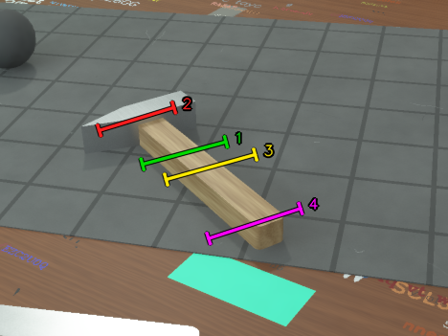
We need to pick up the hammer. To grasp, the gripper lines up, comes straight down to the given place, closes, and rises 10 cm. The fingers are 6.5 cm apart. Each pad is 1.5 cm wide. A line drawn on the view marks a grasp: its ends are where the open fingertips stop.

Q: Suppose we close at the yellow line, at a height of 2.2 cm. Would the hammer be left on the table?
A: Yes.
